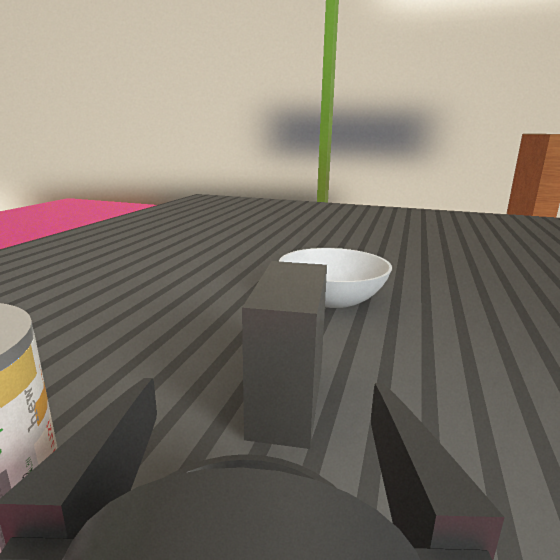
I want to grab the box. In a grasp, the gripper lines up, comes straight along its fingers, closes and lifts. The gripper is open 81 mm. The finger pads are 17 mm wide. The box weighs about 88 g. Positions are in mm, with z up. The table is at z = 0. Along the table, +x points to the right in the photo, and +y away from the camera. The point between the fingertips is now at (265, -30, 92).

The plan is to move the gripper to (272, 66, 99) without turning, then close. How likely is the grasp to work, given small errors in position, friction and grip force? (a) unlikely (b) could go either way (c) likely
c

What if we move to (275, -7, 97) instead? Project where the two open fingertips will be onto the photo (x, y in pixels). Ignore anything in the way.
(192, 354) and (384, 359)

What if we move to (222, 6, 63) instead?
(91, 401) and (260, 405)

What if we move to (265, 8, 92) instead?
(178, 347) and (355, 350)

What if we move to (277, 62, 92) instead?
(220, 301) and (360, 304)
